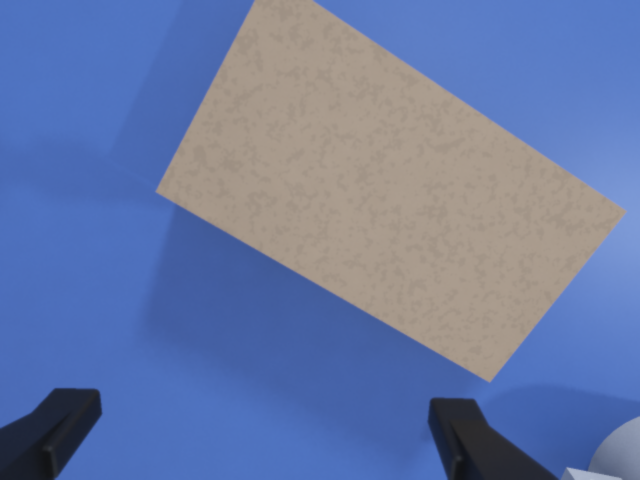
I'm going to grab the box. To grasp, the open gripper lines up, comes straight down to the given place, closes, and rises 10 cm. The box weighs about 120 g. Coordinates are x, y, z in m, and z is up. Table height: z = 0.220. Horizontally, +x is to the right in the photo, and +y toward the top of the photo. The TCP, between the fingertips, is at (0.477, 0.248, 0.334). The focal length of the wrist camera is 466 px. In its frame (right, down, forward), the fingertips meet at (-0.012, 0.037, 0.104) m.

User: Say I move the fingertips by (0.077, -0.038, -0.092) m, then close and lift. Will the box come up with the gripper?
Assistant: No.
